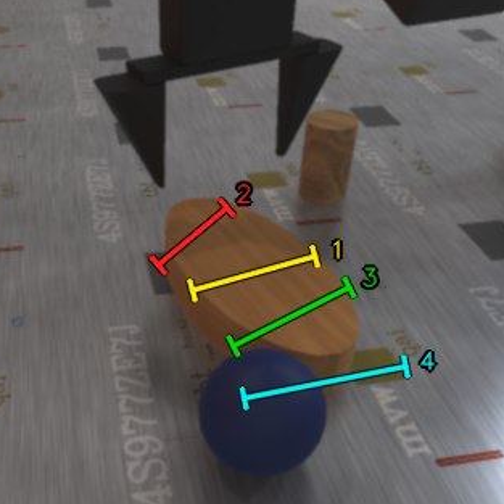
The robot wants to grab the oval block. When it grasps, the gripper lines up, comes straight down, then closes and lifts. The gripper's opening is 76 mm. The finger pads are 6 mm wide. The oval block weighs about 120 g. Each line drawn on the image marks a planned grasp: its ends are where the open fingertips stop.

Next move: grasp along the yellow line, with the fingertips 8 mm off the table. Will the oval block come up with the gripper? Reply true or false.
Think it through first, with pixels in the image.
Open fingertips: (192, 290) and (314, 256)
Way in: a finger hits the oval block at (190, 261).
Answer: false
